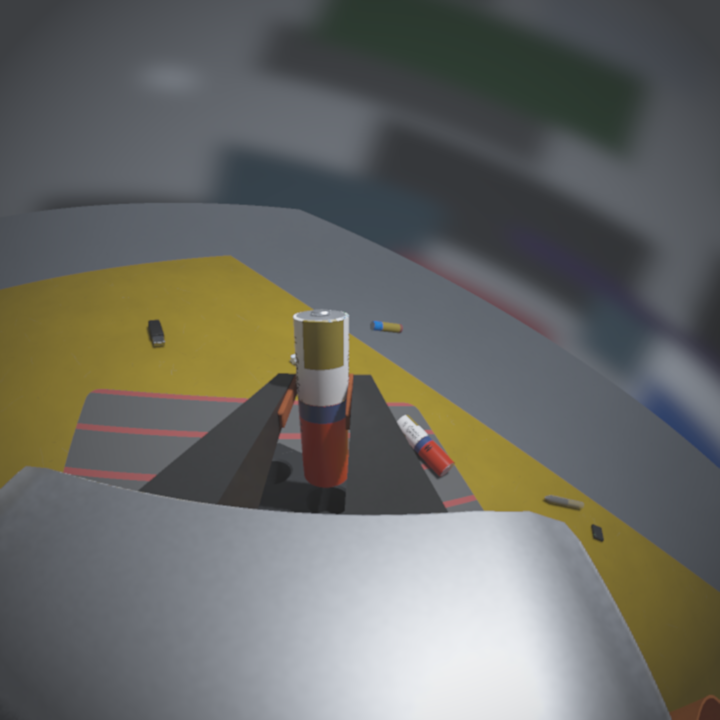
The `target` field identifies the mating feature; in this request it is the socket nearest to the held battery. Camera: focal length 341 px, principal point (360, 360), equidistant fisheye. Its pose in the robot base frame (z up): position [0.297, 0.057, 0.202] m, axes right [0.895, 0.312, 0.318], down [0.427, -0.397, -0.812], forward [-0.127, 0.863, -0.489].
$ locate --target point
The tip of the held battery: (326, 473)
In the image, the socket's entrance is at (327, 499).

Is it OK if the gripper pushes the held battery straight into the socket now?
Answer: Yes. It's lined up and straight, so push it straight in.
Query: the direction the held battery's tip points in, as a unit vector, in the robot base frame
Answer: [0.35, -0.09, -0.93]
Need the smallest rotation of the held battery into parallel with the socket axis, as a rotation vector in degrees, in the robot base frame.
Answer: [0, 0, 0]
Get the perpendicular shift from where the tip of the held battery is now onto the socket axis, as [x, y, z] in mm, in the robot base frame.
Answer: [0.0, -0.1, 0.0]
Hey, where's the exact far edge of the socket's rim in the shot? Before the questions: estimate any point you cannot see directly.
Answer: (326, 485)
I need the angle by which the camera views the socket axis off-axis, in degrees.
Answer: 47.3°
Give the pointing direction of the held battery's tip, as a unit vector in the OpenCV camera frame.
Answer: [-0.01, 0.94, 0.33]
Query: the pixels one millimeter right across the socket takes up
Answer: 2.3
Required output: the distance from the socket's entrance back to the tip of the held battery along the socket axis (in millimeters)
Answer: 14.4 mm
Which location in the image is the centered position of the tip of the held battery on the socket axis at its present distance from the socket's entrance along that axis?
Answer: (326, 473)
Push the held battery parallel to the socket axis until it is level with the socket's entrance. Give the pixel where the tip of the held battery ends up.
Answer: (327, 499)
